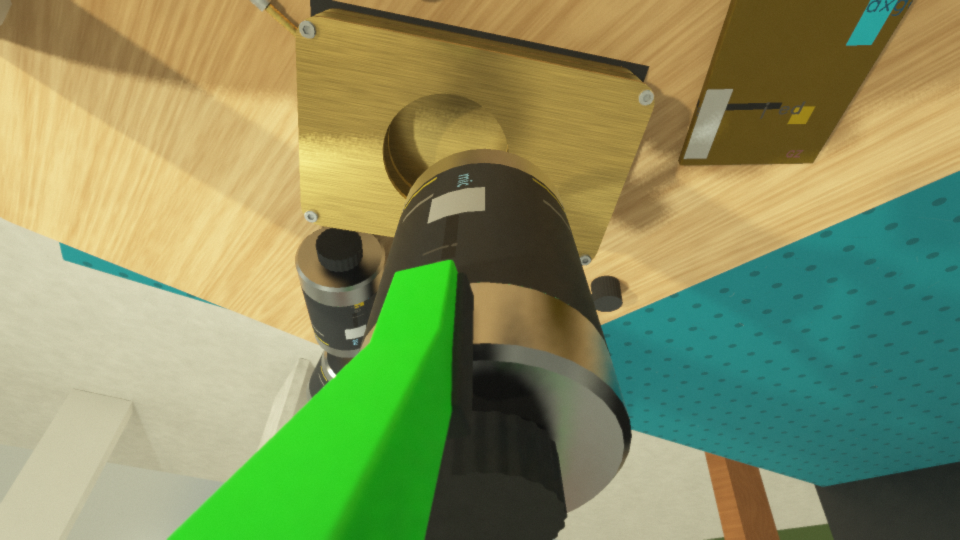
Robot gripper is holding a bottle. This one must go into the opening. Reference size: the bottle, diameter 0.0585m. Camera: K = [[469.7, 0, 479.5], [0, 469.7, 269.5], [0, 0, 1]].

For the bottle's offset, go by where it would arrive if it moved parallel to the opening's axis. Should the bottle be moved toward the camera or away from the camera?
away from the camera
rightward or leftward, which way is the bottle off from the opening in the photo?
rightward
